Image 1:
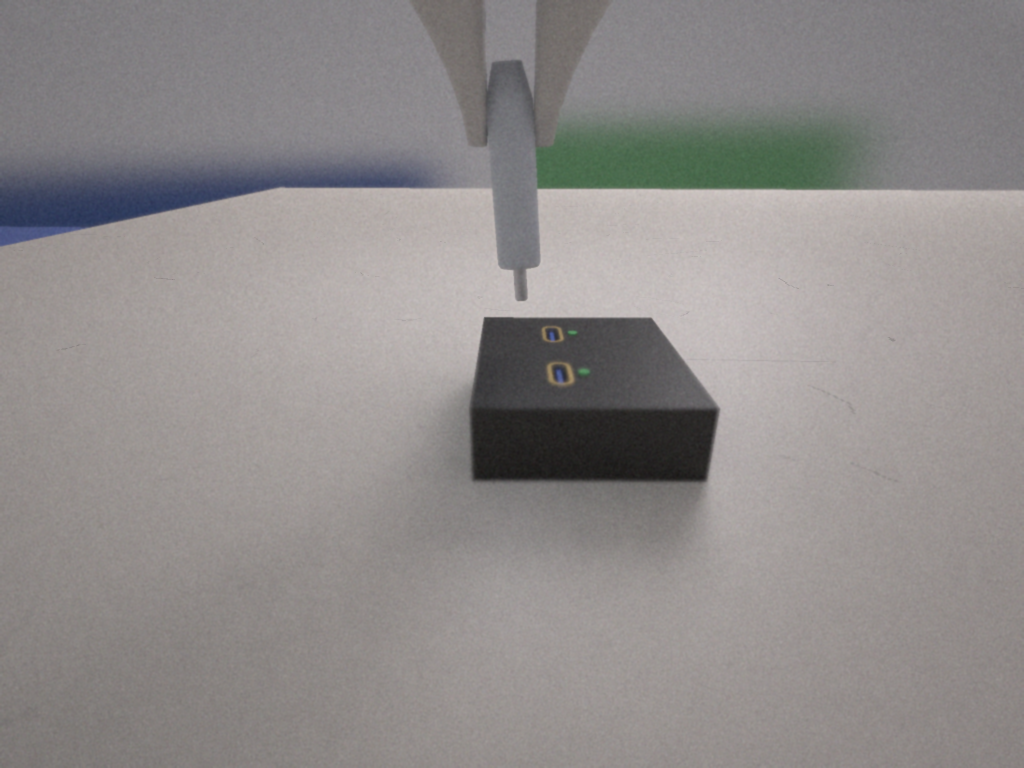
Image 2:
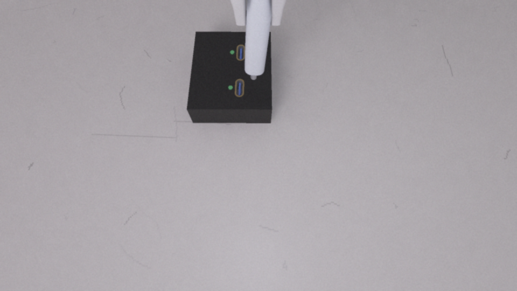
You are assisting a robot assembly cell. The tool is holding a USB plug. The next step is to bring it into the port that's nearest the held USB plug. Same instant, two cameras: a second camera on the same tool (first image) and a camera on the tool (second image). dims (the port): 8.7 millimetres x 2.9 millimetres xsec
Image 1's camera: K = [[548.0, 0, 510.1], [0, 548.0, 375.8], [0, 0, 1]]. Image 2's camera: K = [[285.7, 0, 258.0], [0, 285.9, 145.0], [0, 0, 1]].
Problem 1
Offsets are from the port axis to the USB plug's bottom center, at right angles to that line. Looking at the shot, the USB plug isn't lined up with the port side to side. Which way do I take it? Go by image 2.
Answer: Left

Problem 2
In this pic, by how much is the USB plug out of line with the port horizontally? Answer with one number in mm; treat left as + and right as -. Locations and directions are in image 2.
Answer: -6.9 mm

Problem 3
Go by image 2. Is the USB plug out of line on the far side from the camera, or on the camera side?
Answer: On the far side from the camera, 1.6 mm.

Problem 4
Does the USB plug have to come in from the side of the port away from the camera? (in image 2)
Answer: Yes

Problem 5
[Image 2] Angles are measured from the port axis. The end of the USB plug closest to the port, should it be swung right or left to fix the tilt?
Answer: It should be swung right.
